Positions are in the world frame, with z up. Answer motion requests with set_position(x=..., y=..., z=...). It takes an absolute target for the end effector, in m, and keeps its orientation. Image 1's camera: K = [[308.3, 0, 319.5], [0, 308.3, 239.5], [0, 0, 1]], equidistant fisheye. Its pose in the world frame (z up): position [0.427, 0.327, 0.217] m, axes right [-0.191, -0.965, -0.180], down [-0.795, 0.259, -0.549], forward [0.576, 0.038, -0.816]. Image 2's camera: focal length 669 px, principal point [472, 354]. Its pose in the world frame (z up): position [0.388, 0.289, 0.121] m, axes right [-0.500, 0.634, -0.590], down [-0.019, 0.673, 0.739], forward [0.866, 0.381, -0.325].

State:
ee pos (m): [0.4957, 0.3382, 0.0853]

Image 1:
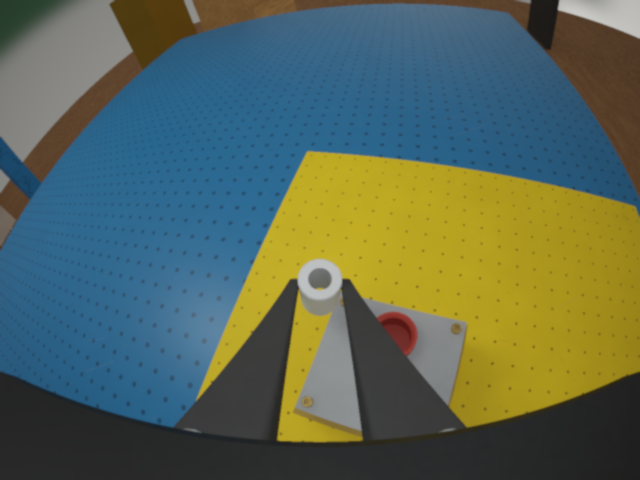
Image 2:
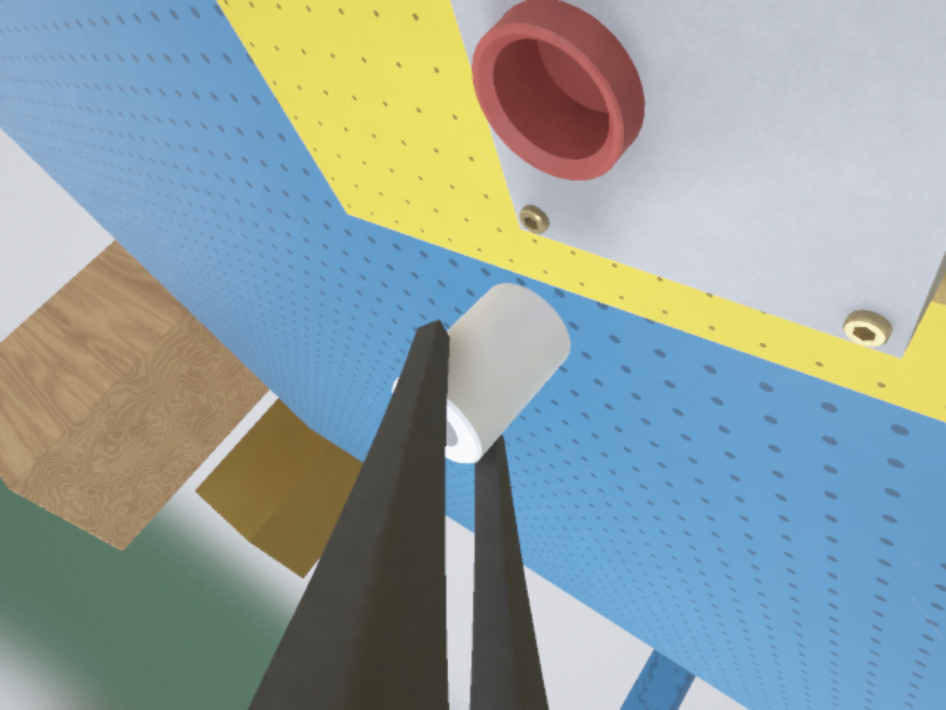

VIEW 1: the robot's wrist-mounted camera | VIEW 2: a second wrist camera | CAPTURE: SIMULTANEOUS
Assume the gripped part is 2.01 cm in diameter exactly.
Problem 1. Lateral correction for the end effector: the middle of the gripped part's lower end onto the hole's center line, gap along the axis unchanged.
set_position(x=0.4688, y=0.3055, z=0.0853)
